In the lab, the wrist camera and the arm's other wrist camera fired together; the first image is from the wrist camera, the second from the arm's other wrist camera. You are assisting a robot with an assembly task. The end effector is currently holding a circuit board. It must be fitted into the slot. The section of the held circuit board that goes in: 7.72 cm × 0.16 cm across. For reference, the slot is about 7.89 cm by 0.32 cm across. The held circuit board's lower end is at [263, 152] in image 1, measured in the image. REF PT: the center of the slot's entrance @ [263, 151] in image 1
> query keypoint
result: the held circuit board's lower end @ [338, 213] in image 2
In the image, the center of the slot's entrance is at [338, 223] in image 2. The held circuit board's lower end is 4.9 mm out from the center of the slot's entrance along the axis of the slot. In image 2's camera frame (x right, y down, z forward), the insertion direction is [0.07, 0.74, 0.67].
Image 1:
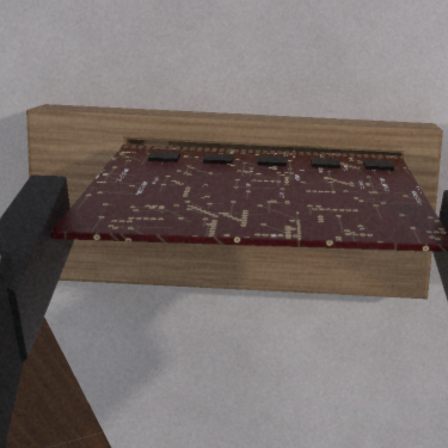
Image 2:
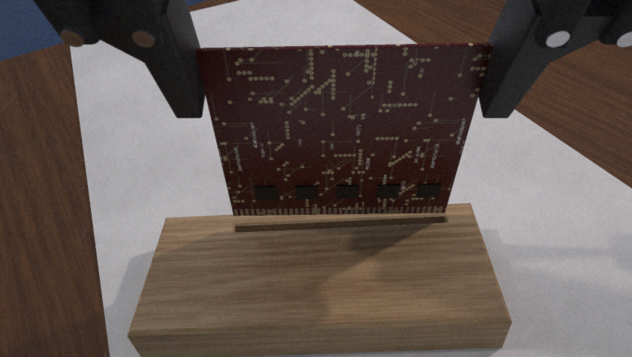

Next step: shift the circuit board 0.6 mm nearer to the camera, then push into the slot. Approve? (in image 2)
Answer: Not yet. Tilt the circuit board's tail end 2.9° to the left and 4.5° further from the camera, pivoting on its leading end. Then make that move, and guide it straight in.
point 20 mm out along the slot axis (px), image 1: [257, 164]
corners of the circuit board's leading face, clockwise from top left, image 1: [129, 144], [394, 155], [394, 160], [129, 150]
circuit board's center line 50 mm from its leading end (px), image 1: [258, 210]
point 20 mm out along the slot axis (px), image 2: [336, 183]
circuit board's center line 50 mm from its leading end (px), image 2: [341, 103]
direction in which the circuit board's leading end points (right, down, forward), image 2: [0.02, 0.69, 0.73]
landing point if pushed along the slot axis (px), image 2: [339, 222]
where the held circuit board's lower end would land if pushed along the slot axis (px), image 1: [264, 149]
